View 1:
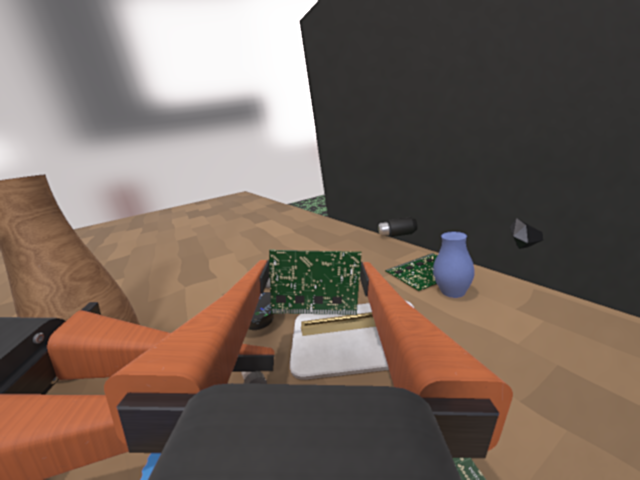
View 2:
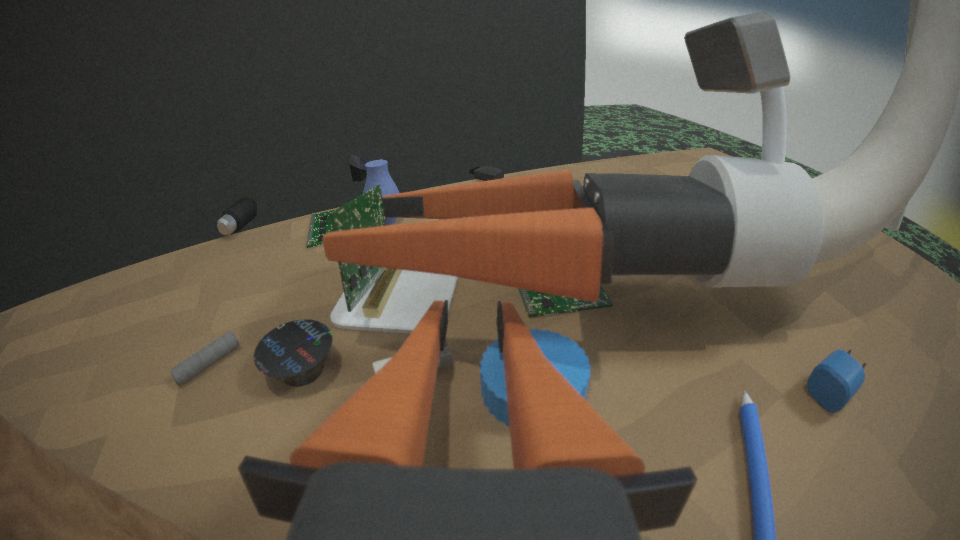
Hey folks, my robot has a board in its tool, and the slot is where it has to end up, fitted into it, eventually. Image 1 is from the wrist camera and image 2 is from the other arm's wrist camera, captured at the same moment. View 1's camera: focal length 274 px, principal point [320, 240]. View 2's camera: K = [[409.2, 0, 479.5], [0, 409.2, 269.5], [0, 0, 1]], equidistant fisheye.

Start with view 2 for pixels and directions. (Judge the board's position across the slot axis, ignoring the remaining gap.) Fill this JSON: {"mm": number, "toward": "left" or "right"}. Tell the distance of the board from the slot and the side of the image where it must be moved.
{"mm": 11.3, "toward": "right"}
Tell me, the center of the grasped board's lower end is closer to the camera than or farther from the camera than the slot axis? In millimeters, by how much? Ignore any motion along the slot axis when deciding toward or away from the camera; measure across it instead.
Closer, 22.8 mm
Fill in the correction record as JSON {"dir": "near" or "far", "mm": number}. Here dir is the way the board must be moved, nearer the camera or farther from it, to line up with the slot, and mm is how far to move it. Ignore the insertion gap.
{"dir": "far", "mm": 22.8}
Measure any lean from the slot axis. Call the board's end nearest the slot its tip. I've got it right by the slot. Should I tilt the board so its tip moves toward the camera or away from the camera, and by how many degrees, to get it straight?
Tip away from the camera, 10°
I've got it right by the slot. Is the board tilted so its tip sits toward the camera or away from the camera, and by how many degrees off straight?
Tip toward the camera, 10°
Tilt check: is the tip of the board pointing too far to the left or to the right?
left
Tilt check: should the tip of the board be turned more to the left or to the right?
right
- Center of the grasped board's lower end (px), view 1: [314, 313]
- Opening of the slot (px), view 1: [348, 318]
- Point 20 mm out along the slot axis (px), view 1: [345, 296]
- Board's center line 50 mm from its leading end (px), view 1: [315, 253]
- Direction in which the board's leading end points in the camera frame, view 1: [-0.02, 0.95, 0.31]
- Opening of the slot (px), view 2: [387, 272]
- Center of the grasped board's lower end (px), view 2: [371, 285]
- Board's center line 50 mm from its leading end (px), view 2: [358, 199]
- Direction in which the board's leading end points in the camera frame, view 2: [0.05, 0.92, 0.38]
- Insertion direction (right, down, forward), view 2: [0.04, 0.84, 0.54]
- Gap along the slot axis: 7.8 mm
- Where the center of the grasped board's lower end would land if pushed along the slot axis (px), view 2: [374, 296]
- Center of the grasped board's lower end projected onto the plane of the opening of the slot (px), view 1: [315, 322]
